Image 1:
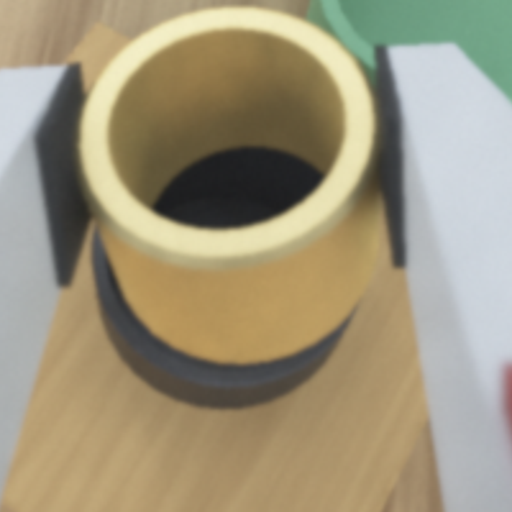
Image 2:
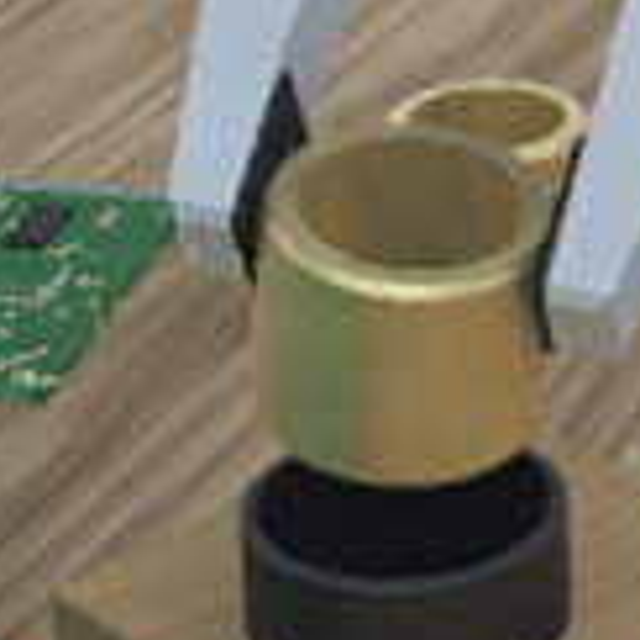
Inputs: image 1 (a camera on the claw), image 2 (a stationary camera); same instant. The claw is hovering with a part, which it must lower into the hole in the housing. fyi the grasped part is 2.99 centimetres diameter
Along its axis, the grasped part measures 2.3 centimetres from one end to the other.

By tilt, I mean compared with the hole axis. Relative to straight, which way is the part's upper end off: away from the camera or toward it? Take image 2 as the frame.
Its upper end is off toward the camera.

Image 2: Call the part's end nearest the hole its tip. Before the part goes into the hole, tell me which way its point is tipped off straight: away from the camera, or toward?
Away

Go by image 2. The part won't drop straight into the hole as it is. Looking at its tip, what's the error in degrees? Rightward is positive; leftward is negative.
-5.7°

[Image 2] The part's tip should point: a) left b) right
b

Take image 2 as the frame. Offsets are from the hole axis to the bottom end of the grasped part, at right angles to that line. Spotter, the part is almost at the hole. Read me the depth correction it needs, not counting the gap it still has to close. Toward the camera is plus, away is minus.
+2.8 mm

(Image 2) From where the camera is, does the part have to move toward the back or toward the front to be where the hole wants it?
front
